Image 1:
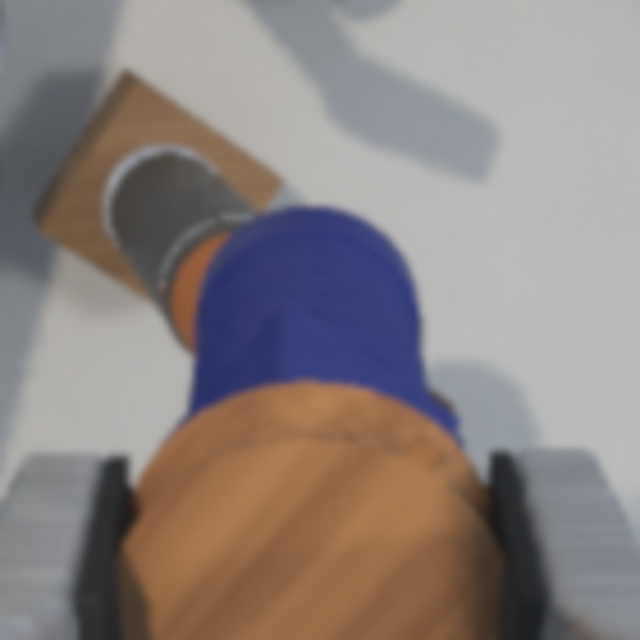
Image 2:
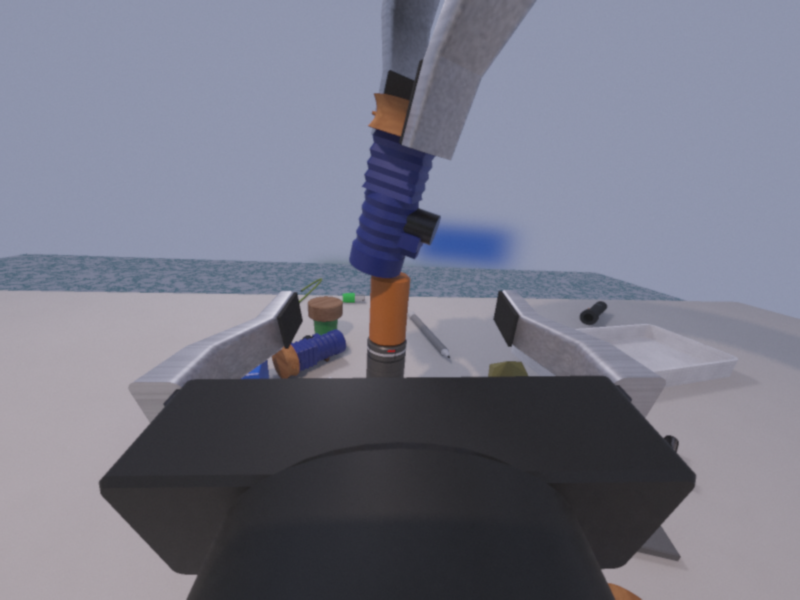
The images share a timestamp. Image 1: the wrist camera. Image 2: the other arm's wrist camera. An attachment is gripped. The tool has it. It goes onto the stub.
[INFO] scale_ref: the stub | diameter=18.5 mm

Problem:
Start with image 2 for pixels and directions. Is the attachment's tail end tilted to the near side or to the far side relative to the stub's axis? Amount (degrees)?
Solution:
10° to the near side
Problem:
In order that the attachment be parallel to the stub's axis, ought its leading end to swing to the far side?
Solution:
no
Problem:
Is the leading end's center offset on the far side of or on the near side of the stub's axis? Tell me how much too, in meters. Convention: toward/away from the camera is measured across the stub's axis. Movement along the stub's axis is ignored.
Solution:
0.002 m to the near side
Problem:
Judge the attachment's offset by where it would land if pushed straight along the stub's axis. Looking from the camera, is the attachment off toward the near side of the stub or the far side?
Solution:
Near side
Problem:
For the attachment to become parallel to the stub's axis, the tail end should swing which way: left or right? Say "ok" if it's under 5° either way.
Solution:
left
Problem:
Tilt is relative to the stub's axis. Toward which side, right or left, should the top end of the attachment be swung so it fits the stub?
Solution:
left
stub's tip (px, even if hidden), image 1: (296, 368)
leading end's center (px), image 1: (308, 310)
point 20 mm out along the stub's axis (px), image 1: (340, 421)
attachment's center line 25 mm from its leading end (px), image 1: (309, 410)
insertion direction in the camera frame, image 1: [-0.23, -0.34, 0.91]
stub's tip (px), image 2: (390, 274)
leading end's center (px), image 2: (375, 265)
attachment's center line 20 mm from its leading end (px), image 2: (386, 222)
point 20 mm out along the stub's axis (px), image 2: (393, 230)
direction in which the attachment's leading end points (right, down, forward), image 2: [-0.27, 0.84, 0.46]
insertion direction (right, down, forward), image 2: [-0.07, 0.94, 0.33]
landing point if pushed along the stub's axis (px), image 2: (374, 274)
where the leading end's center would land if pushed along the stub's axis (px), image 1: (299, 300)
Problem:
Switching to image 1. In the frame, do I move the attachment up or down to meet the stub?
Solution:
down
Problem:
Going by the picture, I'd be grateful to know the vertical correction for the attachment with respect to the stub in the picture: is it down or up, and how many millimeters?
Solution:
Down, 8 mm
